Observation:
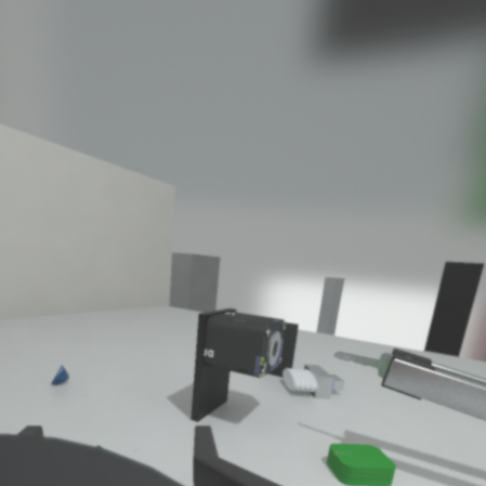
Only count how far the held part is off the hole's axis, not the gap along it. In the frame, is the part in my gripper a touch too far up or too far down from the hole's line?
up

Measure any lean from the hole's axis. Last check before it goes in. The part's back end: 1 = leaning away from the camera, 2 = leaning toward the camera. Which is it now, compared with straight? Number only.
2
